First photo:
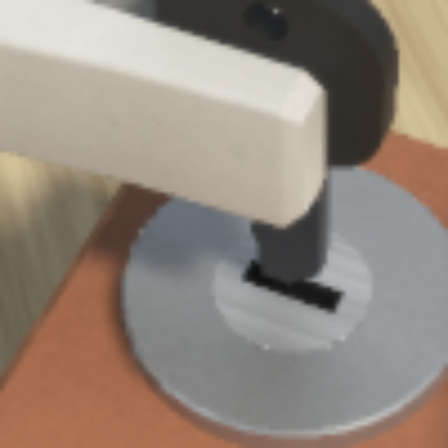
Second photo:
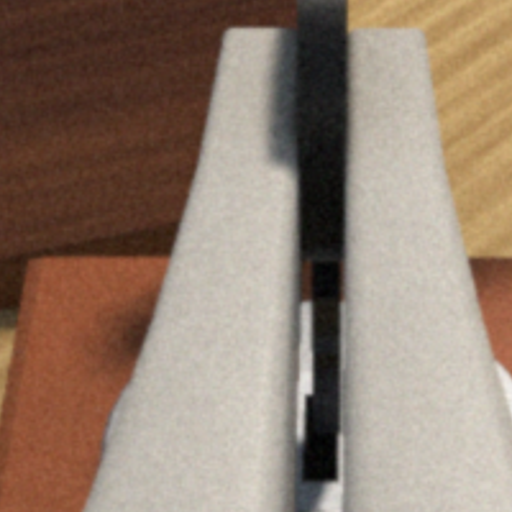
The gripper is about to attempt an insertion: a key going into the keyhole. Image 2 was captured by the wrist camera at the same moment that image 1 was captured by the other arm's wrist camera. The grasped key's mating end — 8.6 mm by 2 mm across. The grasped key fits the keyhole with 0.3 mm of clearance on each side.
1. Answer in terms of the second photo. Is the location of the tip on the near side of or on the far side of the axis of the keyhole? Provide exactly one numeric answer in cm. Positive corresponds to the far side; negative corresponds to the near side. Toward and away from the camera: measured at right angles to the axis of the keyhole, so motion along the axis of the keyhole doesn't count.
-0.1
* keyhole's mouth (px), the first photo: [292, 286]
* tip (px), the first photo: [280, 271]
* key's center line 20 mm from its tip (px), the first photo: [276, 131]
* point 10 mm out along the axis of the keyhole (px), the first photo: [291, 220]
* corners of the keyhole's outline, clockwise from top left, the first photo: [252, 259], [344, 292], [333, 314], [240, 280]
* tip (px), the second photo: [327, 421]
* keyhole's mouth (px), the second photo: [321, 438]
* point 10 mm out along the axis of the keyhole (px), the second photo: [319, 331]
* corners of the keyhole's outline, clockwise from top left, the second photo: [304, 395], [339, 395], [338, 483], [301, 483]
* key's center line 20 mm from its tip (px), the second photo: [325, 196]
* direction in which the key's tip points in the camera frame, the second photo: [0.00, 0.85, 0.53]
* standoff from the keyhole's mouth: 0.2 cm
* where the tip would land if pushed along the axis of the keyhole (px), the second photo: [327, 447]
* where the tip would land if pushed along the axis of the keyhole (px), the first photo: [280, 286]
